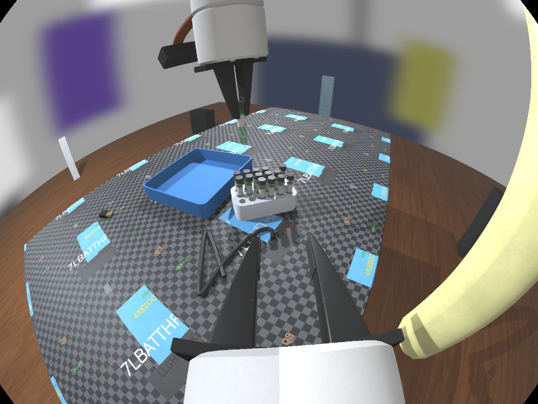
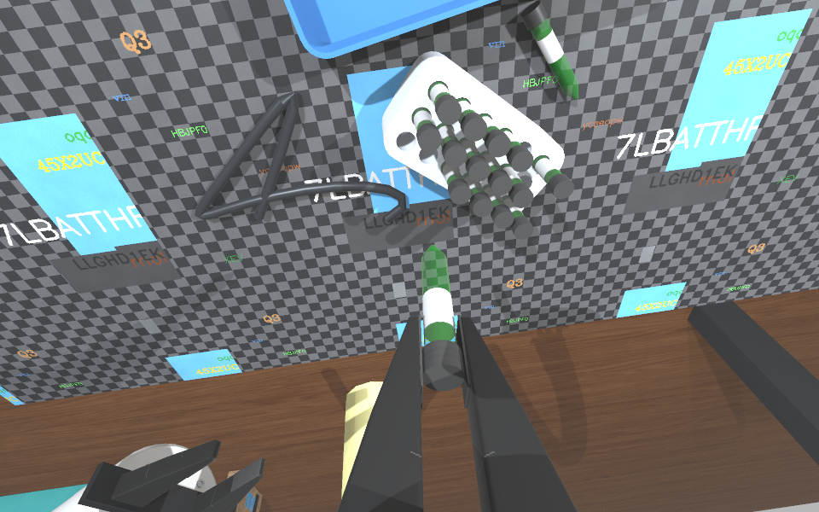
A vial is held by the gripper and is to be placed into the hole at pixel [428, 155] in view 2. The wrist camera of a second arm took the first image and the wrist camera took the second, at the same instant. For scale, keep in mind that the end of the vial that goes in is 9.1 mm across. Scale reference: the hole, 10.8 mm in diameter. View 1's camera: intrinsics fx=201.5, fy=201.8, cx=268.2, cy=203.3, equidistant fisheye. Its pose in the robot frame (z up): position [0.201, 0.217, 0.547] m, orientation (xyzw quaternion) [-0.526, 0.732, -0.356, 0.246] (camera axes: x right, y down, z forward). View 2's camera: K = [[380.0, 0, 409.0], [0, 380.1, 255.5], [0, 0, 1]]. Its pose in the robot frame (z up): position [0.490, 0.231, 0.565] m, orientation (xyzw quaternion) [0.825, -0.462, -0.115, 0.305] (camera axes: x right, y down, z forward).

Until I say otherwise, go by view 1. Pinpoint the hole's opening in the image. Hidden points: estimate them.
[252, 199]

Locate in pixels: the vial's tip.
[244, 147]

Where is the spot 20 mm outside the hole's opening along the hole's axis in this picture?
[251, 188]

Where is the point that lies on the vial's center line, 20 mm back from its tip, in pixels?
[242, 132]

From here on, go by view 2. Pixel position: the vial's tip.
[432, 247]

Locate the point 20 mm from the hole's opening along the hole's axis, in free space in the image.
[433, 170]

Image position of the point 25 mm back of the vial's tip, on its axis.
[436, 291]

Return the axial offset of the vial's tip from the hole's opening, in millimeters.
87.1

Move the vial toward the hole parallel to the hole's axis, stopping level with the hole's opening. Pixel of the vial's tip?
[410, 154]

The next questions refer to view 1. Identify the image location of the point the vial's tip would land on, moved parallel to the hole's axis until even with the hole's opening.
[247, 202]

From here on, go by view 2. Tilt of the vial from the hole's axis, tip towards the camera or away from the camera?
Away

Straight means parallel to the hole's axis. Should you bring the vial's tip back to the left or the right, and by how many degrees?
The left, 5°

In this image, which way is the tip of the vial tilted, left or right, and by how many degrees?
Right, 5 degrees

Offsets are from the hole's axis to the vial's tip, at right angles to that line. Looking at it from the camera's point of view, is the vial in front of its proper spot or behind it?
front

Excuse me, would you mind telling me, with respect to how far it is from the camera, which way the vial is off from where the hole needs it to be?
Too near the camera
